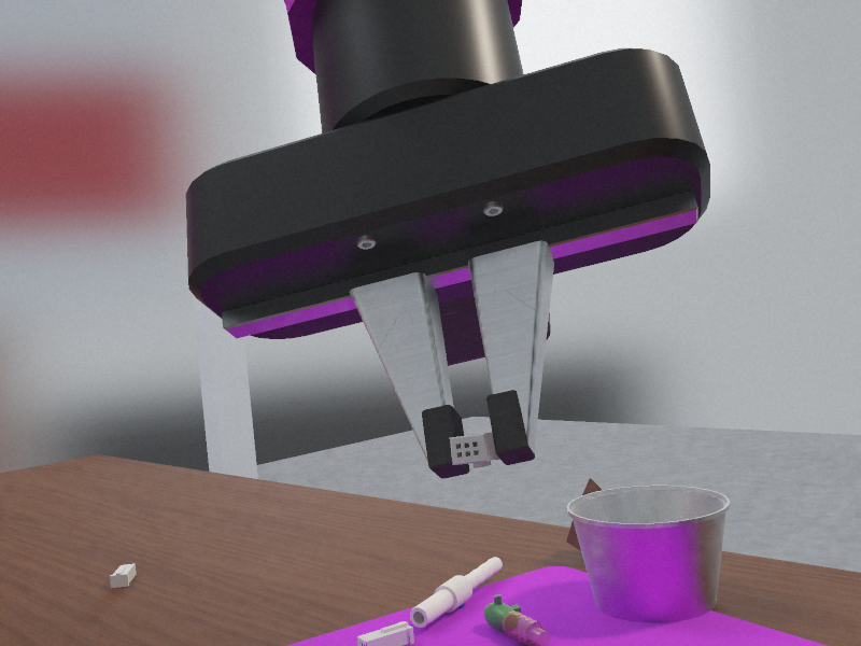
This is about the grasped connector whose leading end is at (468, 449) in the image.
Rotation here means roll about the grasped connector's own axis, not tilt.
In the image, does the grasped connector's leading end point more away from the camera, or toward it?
toward

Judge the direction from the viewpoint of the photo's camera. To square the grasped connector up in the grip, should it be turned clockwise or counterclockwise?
counterclockwise

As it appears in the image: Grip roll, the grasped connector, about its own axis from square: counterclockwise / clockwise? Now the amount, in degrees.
5° clockwise

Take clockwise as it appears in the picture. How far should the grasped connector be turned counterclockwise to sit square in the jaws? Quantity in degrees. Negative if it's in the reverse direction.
5

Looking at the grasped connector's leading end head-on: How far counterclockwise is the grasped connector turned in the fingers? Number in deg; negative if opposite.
-5
